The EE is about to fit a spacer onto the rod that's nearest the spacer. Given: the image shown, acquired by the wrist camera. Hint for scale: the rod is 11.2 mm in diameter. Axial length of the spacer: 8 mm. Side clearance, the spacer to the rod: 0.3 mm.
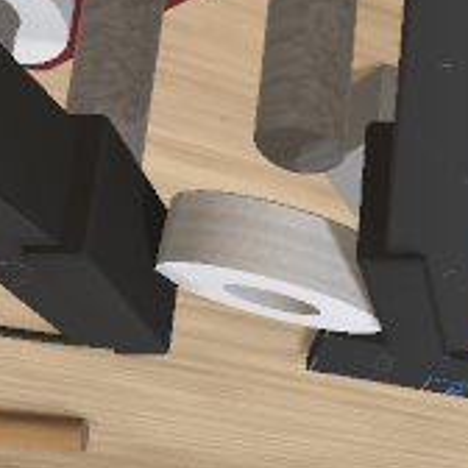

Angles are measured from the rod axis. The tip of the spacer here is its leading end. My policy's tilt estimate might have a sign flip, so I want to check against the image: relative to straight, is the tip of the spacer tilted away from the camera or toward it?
The tip is tilted toward the camera.
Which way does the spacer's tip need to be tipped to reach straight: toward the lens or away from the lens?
Away from the lens, by 16°.
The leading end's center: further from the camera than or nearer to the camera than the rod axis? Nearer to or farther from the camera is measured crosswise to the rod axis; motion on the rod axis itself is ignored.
further
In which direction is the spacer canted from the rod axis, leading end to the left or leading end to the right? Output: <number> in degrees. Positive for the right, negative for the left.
7
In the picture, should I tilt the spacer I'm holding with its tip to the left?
Yes
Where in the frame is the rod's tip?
[299, 151]
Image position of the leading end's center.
[287, 233]
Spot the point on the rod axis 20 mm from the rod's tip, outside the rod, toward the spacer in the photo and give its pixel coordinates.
[285, 296]
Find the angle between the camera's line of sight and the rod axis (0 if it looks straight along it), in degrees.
56°
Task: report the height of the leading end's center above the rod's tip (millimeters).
11.2 mm
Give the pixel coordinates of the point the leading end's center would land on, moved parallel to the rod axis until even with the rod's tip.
[294, 154]
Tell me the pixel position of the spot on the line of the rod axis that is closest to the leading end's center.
[292, 230]
